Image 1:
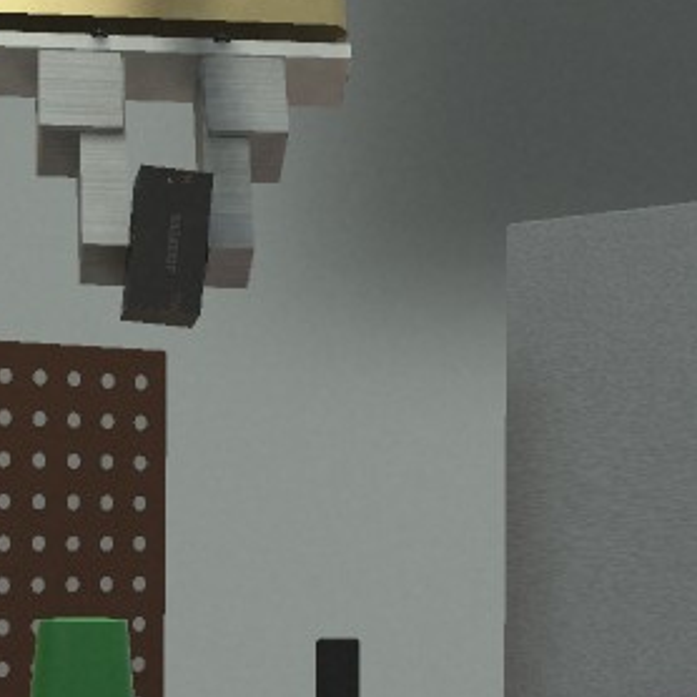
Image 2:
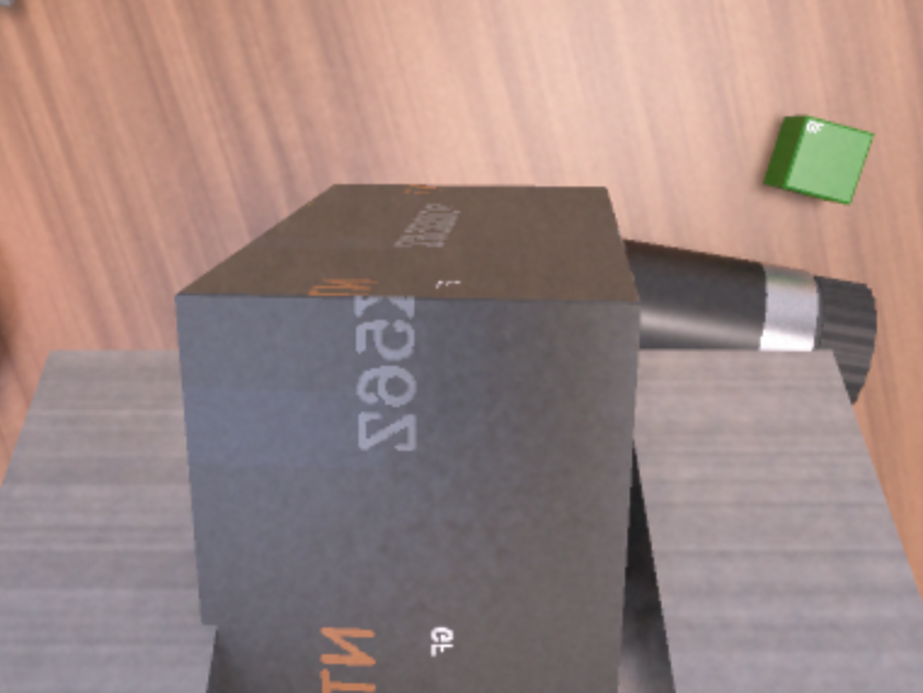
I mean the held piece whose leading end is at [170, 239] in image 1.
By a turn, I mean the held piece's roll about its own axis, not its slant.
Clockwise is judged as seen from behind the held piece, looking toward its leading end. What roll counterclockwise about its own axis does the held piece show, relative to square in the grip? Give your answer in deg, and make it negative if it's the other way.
5.4

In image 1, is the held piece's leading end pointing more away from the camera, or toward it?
toward

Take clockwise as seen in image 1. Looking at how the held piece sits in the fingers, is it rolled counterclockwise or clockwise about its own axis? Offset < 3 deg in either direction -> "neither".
clockwise
